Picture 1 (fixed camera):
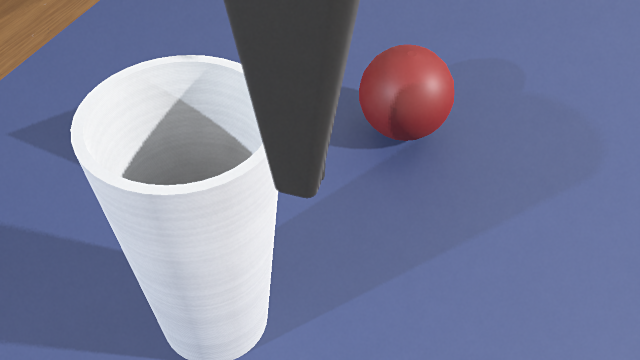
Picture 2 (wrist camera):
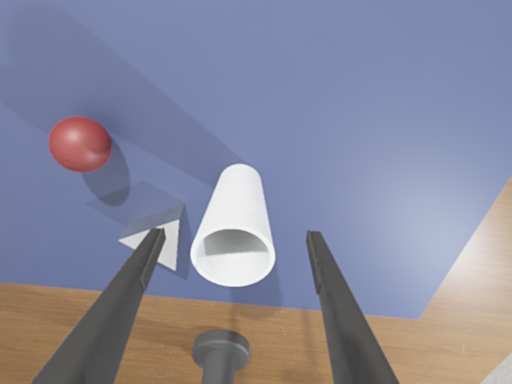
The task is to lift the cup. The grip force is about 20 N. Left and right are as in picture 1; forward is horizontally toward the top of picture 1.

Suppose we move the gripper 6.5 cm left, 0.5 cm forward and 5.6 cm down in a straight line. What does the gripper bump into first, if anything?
The cup
